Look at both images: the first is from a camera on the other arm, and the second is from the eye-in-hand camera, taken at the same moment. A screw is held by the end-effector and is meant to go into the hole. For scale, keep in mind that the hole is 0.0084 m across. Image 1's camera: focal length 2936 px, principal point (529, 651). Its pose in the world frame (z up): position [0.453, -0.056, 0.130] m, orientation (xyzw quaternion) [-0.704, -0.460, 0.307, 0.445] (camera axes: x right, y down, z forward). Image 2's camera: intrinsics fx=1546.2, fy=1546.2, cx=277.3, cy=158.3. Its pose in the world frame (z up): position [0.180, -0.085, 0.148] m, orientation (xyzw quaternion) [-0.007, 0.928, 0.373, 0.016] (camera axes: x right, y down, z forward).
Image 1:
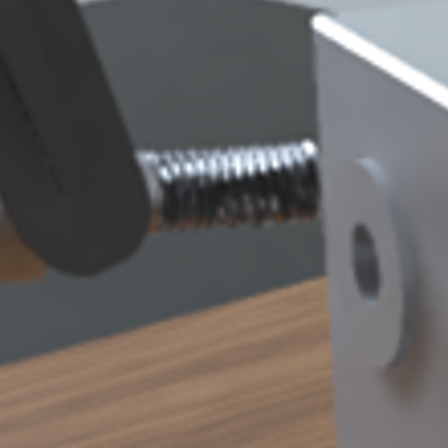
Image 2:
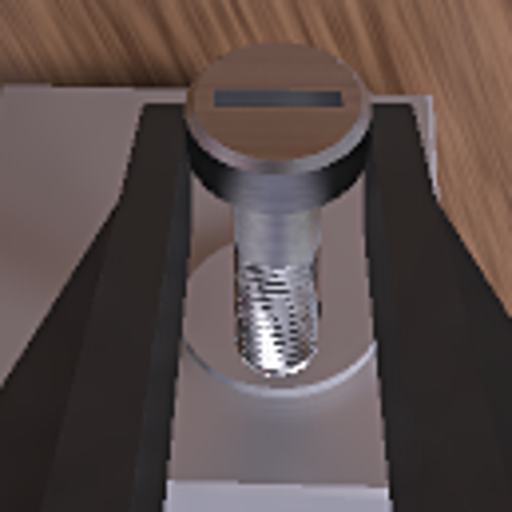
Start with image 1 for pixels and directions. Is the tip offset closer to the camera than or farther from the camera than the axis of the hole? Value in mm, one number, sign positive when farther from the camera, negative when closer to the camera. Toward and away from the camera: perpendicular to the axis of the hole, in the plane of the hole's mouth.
-2.8
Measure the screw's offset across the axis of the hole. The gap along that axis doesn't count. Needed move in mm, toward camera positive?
-2.8 mm
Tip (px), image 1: (312, 182)
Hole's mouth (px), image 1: (365, 264)
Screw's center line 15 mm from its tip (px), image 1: (165, 192)
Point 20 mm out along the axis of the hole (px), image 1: (174, 291)
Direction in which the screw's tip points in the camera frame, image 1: [0.92, -0.12, 0.36]
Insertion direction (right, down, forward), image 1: [0.92, -0.18, 0.34]
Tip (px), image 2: (276, 344)
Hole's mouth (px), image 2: (280, 307)
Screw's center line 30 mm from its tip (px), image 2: (277, 131)
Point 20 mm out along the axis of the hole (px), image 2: (281, 169)
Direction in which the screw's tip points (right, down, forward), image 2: [0.00, 0.68, 0.74]
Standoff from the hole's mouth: 5.1 mm
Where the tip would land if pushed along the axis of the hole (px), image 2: (276, 377)
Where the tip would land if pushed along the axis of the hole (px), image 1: (361, 175)
